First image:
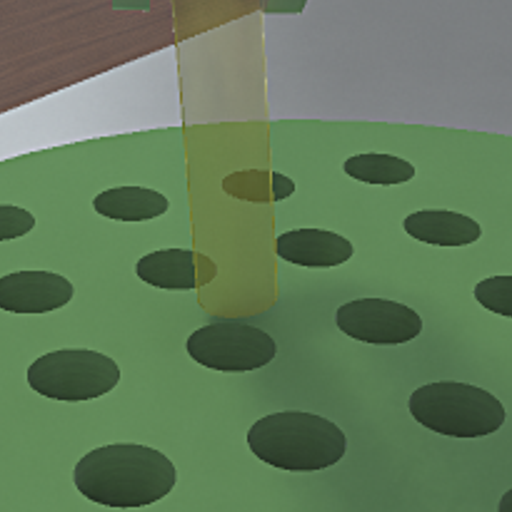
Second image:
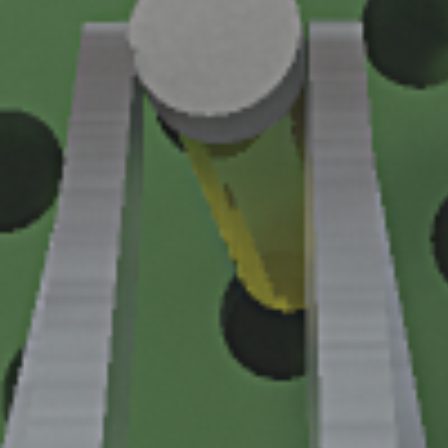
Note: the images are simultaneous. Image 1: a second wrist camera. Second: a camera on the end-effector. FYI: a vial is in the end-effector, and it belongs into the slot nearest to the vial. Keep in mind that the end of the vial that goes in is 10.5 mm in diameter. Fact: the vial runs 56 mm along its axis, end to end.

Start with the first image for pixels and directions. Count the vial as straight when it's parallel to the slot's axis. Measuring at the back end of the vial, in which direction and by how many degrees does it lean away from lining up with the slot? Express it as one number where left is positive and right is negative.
+7°

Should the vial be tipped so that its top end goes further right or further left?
right

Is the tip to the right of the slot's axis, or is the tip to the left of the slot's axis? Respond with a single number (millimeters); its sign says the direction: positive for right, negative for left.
0.6

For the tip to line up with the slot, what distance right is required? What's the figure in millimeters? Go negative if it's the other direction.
-0.6

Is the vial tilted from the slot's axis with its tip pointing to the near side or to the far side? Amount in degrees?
Near side, 10 degrees

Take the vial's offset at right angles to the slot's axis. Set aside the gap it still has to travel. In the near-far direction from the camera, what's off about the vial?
It's too far from the camera.

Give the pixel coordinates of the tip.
[238, 304]

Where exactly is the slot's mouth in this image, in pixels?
[231, 346]

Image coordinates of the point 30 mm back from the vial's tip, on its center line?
[221, 68]

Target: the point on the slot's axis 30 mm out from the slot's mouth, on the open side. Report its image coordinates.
[244, 126]

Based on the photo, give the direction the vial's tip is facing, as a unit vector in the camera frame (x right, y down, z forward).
[0.09, 0.88, 0.47]

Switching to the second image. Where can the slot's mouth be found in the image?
[281, 314]

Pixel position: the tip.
[292, 256]

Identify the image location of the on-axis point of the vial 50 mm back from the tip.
[225, 62]

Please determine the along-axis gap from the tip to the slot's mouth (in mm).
3.4 mm

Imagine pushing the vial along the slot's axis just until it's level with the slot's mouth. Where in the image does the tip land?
[292, 259]

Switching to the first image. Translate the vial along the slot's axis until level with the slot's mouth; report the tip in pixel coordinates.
[236, 326]

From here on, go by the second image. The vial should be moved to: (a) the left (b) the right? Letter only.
a
